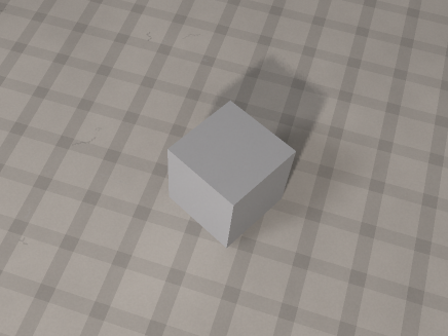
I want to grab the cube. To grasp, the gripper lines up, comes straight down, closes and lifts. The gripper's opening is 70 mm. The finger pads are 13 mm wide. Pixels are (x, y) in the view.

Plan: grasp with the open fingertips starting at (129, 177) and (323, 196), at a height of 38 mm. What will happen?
The fingers miss it, and close on air.
